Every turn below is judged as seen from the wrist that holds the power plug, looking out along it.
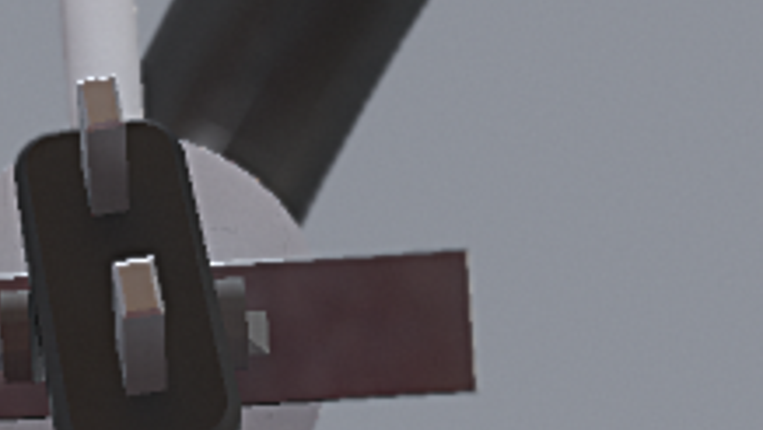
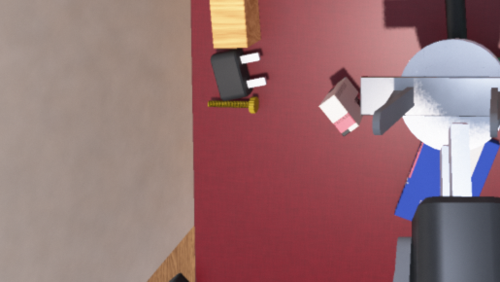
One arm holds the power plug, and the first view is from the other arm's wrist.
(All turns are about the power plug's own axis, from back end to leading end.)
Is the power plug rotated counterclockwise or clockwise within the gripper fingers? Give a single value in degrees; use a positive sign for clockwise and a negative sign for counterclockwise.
7
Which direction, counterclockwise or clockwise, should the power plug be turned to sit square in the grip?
Counterclockwise
